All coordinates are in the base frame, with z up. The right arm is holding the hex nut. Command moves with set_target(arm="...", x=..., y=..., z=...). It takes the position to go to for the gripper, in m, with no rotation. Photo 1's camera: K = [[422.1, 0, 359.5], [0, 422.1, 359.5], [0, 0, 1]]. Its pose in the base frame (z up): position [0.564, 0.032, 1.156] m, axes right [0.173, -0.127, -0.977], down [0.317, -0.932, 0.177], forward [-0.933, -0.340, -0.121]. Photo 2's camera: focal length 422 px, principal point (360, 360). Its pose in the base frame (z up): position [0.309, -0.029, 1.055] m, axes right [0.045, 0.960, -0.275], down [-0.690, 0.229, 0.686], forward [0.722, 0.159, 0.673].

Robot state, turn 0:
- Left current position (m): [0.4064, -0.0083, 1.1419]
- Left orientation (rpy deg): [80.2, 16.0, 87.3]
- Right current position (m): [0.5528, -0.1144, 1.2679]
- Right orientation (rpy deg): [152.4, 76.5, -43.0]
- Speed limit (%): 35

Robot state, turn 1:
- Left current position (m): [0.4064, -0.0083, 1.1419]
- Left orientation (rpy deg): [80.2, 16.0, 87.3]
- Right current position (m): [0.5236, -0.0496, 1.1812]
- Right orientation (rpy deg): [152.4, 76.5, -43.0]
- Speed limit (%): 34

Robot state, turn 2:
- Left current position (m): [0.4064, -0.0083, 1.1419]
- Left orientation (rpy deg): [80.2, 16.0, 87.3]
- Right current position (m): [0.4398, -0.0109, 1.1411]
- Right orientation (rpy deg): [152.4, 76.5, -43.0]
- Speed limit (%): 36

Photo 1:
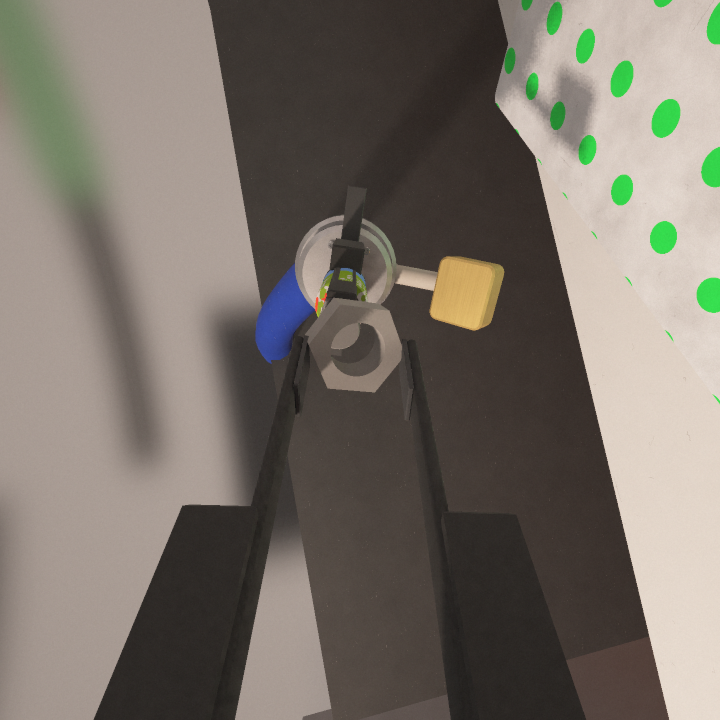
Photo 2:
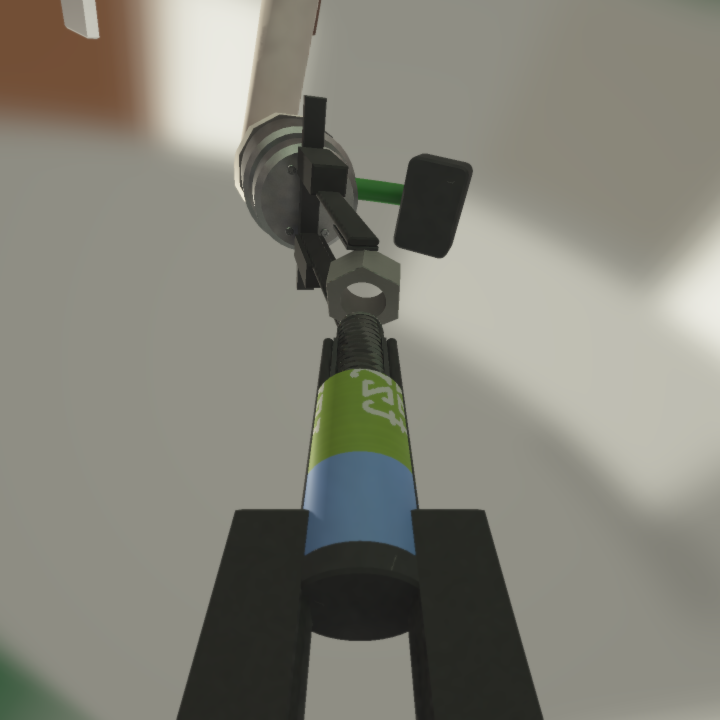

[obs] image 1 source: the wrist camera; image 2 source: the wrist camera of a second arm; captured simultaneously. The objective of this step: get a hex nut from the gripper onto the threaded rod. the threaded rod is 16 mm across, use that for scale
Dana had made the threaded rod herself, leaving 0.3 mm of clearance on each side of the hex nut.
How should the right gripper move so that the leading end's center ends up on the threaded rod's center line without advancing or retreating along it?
set_target(arm="right", x=0.4391, y=-0.0108, z=1.1453)
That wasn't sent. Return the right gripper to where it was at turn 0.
set_target(arm="right", x=0.5528, y=-0.1144, z=1.2679)
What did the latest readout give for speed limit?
36%
